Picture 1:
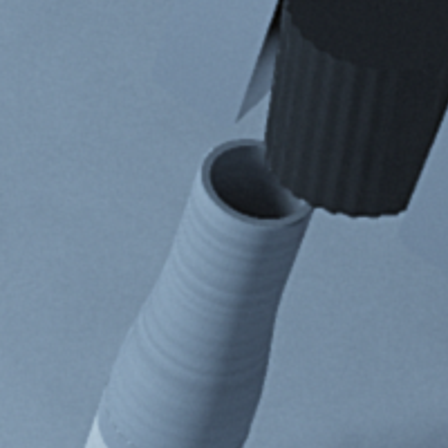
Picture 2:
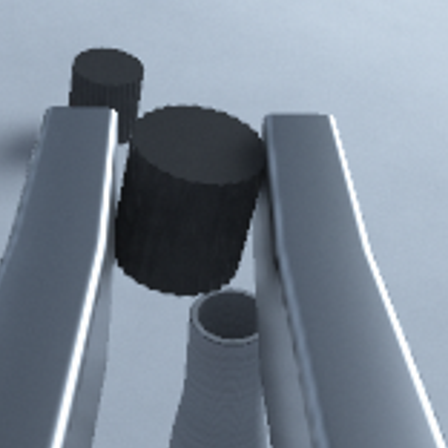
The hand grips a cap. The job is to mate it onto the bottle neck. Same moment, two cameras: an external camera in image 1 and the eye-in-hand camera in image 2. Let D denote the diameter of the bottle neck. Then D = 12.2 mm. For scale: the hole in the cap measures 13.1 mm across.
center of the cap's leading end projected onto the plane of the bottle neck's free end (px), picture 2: (171, 311)
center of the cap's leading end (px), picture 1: (357, 152)
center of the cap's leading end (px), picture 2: (174, 253)
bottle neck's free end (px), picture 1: (258, 182)
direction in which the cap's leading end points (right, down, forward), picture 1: [0.00, 0.66, 0.75]
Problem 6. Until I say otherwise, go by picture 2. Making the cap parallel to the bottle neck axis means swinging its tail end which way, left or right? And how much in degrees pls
left, 8 degrees
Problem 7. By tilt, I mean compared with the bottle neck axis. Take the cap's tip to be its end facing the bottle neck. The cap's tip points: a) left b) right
a
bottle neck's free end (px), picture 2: (231, 315)
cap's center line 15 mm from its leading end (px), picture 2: (194, 167)
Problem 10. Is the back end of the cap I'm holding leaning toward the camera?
No.
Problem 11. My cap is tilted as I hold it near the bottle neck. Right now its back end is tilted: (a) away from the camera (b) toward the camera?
a
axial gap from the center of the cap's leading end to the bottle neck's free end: 11 mm
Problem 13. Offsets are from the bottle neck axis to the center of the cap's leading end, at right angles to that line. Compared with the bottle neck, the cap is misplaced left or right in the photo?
Left
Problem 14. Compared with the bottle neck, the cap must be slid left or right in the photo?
Right
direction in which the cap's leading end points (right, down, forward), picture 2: [-0.14, 0.88, 0.45]
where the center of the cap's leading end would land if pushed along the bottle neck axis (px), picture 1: (327, 231)
